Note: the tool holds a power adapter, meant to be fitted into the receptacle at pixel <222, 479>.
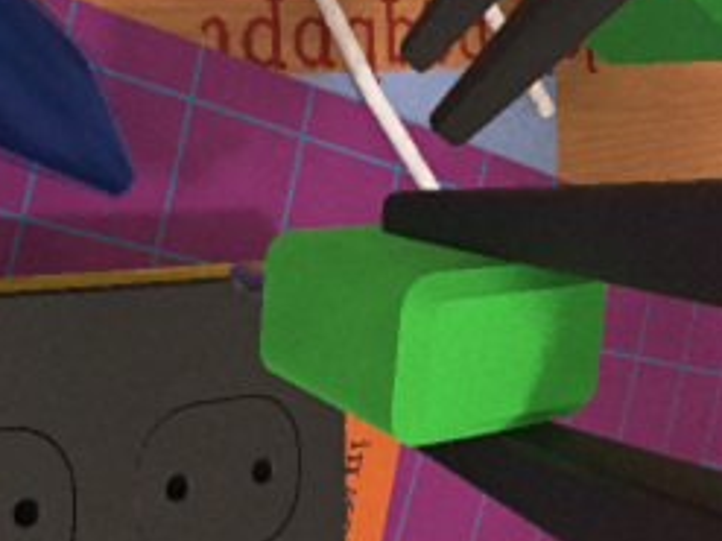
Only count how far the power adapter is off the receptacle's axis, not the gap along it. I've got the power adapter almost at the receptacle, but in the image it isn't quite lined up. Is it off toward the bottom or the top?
top
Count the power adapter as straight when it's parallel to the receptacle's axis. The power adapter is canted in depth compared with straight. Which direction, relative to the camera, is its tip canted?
Away from the camera
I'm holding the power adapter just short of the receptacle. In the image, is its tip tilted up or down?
Up
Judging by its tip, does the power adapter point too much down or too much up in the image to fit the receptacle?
up
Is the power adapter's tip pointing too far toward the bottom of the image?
No
